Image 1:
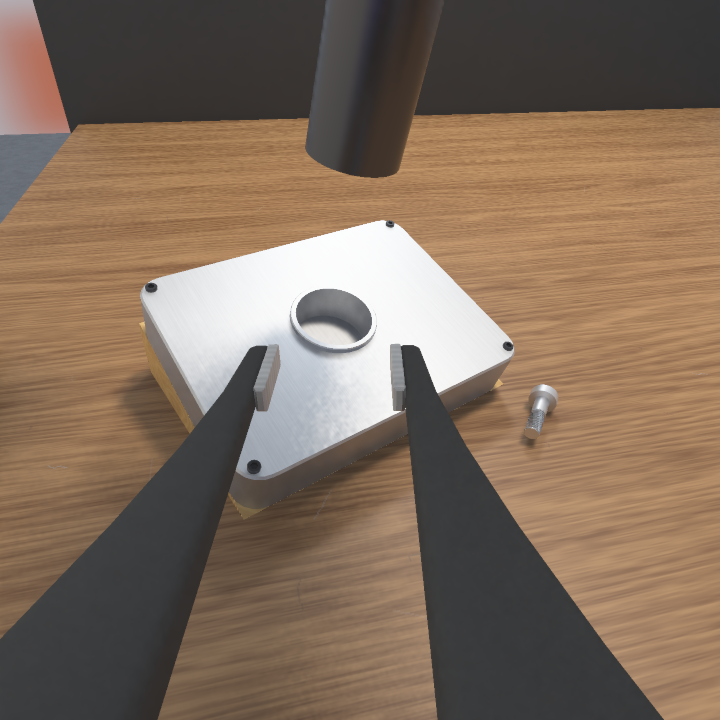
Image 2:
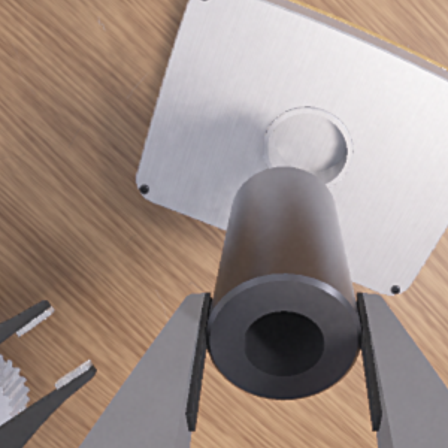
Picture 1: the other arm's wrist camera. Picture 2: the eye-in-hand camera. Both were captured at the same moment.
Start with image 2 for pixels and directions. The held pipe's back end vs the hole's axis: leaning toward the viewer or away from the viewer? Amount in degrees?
6° toward
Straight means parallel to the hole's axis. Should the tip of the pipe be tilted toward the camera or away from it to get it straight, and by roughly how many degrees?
Toward the camera, 6°
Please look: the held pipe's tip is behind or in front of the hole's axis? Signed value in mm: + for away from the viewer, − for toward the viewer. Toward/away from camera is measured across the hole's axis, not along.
-5.5
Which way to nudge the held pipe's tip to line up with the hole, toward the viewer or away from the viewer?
Away
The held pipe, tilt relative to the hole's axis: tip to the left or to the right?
Left
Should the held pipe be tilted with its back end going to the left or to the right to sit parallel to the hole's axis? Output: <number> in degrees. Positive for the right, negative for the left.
-6
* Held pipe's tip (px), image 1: [353, 155]
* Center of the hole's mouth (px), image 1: [334, 315]
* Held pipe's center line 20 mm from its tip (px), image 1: [367, 85]
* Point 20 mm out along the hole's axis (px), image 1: [342, 278]
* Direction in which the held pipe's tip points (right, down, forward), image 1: [-0.21, 0.73, 0.65]
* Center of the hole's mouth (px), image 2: [307, 151]
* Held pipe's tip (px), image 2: [283, 216]
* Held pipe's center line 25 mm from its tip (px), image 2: [283, 258]
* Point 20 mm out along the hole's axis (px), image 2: [302, 171]
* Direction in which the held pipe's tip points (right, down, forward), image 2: [0.00, -0.55, 0.83]
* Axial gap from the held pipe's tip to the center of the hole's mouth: 66.9 mm
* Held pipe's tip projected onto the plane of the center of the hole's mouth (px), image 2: [306, 137]
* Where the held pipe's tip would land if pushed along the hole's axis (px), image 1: [322, 308]
